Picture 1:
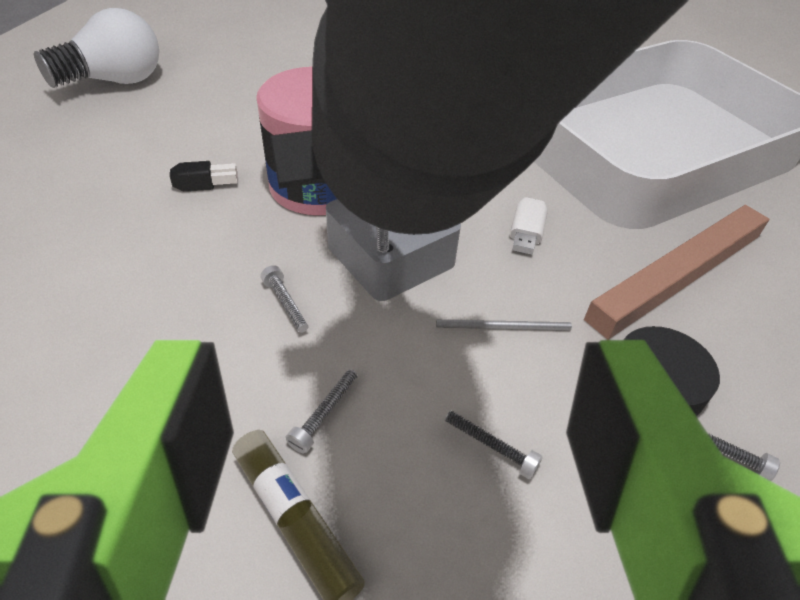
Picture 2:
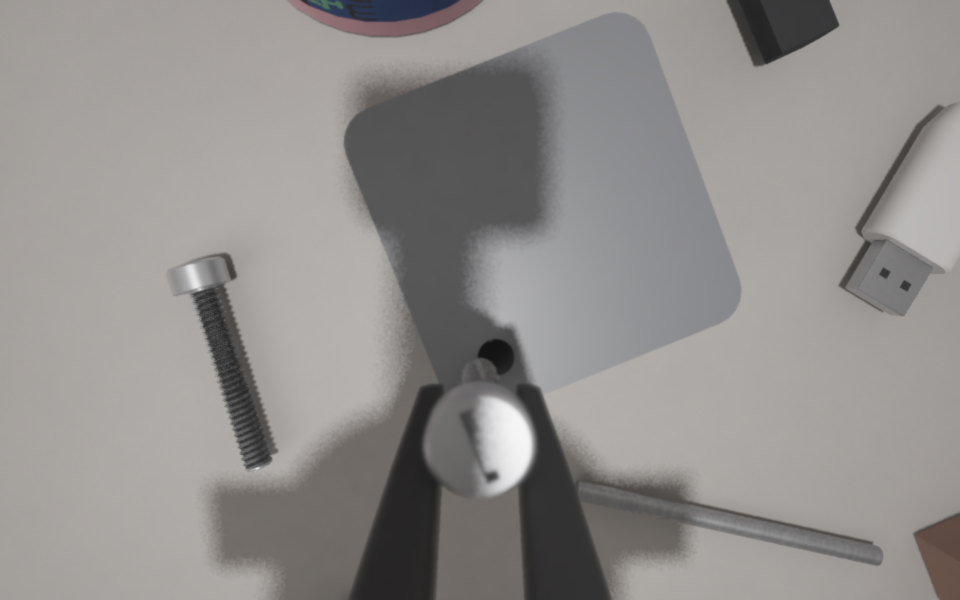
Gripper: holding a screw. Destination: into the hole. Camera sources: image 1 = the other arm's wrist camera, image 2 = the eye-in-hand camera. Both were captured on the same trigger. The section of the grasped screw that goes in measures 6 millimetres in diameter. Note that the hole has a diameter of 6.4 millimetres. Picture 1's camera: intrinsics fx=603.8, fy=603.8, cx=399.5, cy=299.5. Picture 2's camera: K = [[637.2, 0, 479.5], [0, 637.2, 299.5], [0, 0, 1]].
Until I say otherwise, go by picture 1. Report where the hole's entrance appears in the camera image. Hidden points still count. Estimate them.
[387, 247]
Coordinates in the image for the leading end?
[382, 249]
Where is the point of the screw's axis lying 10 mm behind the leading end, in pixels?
[382, 234]
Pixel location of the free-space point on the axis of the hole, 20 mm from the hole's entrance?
[388, 217]
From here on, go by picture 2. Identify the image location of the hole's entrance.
[495, 357]
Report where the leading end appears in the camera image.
[479, 374]
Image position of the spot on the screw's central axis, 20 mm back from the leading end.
[479, 398]
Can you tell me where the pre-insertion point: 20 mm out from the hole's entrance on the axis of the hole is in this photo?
[504, 378]
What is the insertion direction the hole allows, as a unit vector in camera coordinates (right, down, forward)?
[-0.04, -0.06, 1.00]
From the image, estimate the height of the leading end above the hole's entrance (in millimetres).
2.0
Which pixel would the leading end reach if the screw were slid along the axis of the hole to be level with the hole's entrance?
[479, 372]
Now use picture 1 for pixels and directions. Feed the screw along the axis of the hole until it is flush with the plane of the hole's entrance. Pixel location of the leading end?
[382, 252]
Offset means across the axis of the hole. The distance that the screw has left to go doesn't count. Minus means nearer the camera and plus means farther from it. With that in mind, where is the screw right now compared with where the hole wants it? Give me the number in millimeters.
-3.2 mm
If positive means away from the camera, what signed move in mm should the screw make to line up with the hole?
+3.2 mm
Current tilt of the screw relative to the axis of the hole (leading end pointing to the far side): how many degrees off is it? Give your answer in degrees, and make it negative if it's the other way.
0
